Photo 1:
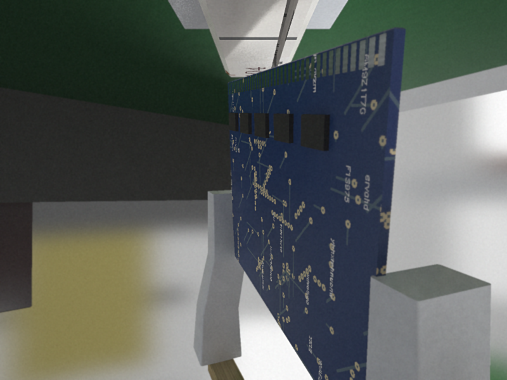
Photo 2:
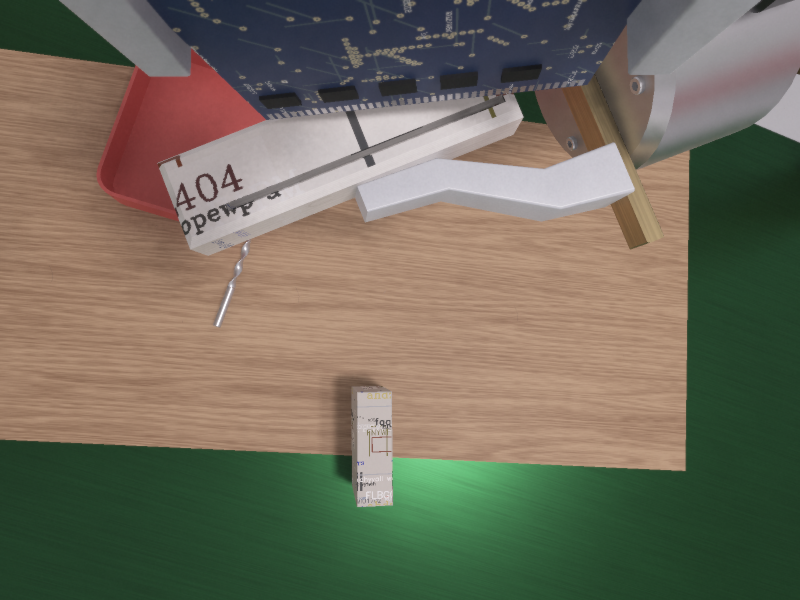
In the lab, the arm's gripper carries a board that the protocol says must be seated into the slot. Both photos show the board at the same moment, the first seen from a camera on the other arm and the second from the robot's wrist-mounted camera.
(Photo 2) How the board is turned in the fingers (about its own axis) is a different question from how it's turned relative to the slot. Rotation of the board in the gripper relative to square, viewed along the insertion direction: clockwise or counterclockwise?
Counterclockwise
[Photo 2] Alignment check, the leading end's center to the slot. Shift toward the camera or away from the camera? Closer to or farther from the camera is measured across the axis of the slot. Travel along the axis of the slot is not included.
toward
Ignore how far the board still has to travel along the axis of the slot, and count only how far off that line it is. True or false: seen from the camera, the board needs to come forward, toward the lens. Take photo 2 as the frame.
True
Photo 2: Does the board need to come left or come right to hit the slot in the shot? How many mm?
Left, 15.6 mm
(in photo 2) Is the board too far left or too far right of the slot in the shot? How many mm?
Right, 15.6 mm
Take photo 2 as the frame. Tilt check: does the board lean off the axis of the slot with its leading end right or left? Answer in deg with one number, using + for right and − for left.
+5
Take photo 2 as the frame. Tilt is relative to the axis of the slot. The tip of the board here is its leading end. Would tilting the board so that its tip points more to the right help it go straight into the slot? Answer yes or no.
no
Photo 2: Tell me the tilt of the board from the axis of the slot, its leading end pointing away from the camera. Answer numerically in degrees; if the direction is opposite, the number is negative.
+3
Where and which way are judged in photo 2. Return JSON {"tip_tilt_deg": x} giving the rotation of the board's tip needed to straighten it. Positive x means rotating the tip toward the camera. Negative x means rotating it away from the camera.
{"tip_tilt_deg": 3}
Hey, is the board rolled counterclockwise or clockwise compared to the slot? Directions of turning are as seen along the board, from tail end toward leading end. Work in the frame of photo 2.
clockwise
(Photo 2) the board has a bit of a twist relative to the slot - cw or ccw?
cw
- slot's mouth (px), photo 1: (282, 38)
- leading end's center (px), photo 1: (273, 68)
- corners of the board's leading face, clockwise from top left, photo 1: (229, 81), (383, 30), (394, 30), (233, 81)
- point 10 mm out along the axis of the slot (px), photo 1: (281, 76)
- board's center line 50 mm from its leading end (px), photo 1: (274, 268)
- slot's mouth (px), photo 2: (365, 152)
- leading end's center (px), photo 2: (422, 100)
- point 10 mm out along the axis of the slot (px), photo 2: (363, 140)
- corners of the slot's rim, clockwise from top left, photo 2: (229, 202), (498, 95), (501, 103), (232, 210)
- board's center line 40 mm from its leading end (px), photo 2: (410, 18)
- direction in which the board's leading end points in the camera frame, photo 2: [0.09, -0.01, 1.00]
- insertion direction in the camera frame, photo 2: [0.01, 0.05, 1.00]
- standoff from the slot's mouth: 11.7 mm
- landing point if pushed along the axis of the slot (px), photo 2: (420, 118)
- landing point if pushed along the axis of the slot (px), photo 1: (273, 14)
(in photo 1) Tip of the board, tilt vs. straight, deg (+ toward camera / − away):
6°
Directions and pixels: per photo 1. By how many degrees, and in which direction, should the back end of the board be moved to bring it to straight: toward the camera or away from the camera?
6°, toward the camera
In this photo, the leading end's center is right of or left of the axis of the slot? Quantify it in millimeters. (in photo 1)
left, 2.2 mm
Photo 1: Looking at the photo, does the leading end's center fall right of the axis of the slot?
no
